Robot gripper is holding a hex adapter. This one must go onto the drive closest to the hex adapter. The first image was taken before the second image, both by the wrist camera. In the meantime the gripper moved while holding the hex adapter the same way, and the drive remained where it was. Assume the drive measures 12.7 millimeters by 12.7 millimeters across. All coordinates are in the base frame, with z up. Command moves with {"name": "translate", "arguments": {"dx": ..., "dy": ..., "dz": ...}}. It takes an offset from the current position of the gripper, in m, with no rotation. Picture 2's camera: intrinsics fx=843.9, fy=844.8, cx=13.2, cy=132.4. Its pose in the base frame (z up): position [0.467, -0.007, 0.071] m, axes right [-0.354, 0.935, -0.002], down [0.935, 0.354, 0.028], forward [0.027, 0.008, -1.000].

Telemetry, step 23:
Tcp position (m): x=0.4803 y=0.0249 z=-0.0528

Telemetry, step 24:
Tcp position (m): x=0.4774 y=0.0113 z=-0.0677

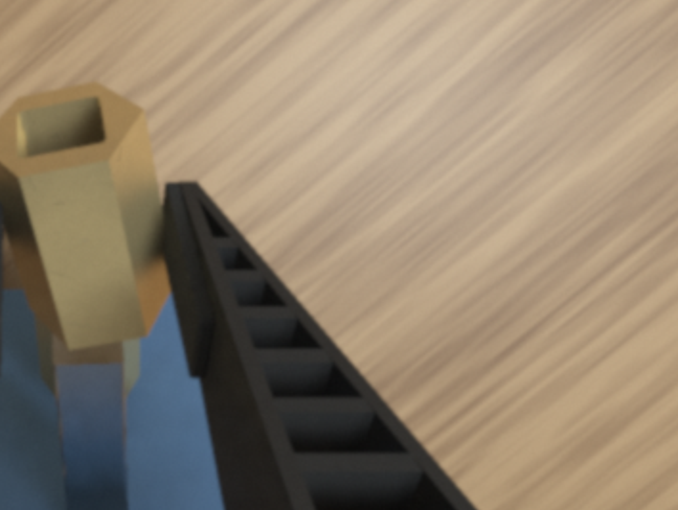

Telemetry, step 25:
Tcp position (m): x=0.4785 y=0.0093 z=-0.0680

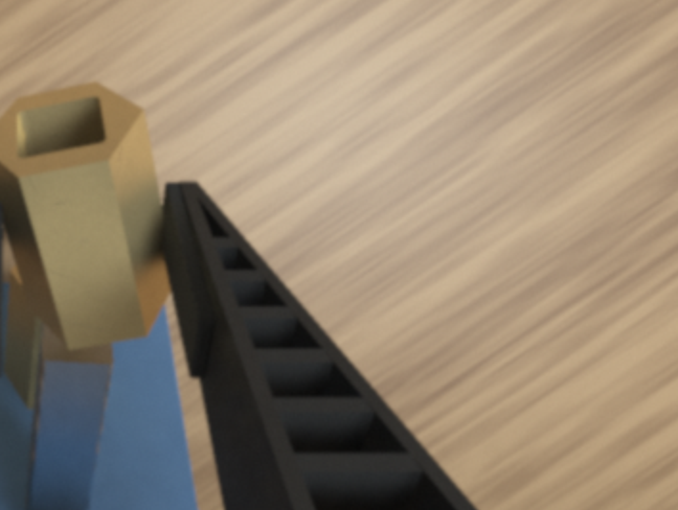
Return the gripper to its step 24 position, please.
{"name": "translate", "arguments": {"dx": -0.0011, "dy": 0.0020, "dz": 0.0003}}
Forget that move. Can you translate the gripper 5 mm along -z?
{"name": "translate", "arguments": {"dx": 0.0000, "dy": 0.0000, "dz": -0.0050}}
